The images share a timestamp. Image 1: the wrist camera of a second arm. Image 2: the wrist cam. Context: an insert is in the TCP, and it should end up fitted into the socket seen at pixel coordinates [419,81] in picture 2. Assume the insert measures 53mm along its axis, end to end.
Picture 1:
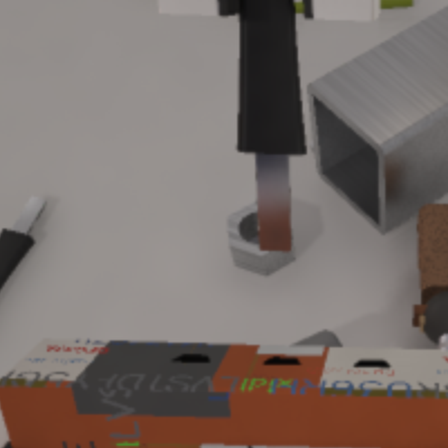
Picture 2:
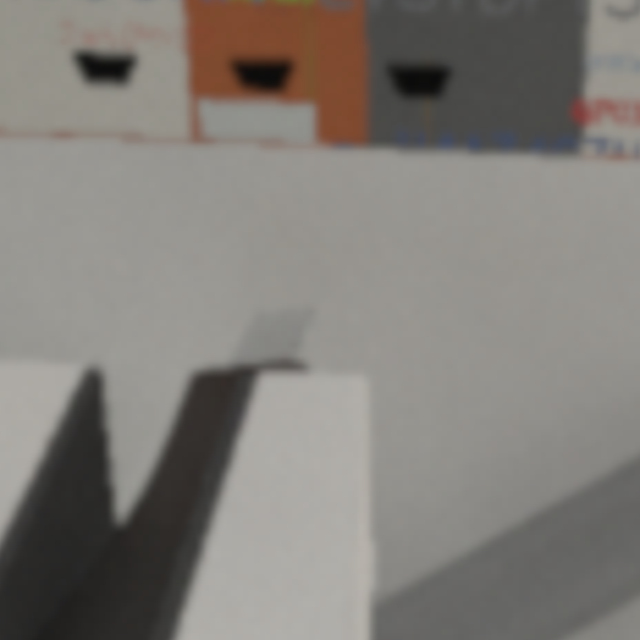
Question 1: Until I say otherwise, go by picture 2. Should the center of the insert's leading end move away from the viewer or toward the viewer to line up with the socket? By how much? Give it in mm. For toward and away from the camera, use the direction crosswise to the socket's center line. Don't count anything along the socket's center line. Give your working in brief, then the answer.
Picture 2: tip at [287, 322], socket at [419, 81]
Picture 1: tip at [275, 248], socket at [192, 358]
Let g be the gap along the axis, d the offset away from picture 2's camera, and s the offset to the right in picture 2
s ≈ -4.6 mm
In picture 2 it looks 19.0 mm out along the axis: 0.32 g + 0.95 d + 0.05 s = 19.0
In picture 1 it looks 13.8 mm out along the axis: 0.92 g + 0.33 d + 0.21 s = 13.8
Solving: g = 10.0 mm, d = 16.9 mm
So: 16.9 mm toward
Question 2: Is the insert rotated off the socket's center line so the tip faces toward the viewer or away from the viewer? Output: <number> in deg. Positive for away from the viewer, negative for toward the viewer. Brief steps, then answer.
Tip at [287, 322]
30 mm back along its center line: [191, 499]
If it were straight, that would be at [221, 537]
The difference has a component of 27.0 px toward the viewer
At about 14.04 px/mm, that's 27.0 / 14.04 = 1.9 mm
Its back end leans asin(1.9 / 30) = 4° that way, so its tip points away from the viewer
So: 4
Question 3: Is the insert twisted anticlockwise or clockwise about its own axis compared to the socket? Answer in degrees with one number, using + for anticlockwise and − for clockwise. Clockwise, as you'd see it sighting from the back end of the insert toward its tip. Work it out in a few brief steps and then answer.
Across its tip, its midline runs from [259, 325] to [316, 319]
Matched to the socket, that would run from [258, 320] to [316, 324]
So it's rolled about 10° anticlockwise
So: 10
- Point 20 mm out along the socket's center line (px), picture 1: [168, 195]
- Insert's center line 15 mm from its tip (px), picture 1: [271, 132]
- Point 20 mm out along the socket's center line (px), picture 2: [396, 181]
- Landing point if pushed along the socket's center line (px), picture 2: [304, 267]
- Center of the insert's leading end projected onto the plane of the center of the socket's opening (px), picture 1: [280, 318]
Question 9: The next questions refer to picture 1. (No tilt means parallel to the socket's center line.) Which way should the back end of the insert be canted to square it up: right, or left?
It should be canted left.
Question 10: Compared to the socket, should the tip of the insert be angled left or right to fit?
Right.
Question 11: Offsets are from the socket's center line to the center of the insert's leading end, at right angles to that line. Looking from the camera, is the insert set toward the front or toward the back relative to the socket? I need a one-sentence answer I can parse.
It is set toward the back.
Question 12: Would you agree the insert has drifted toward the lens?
No
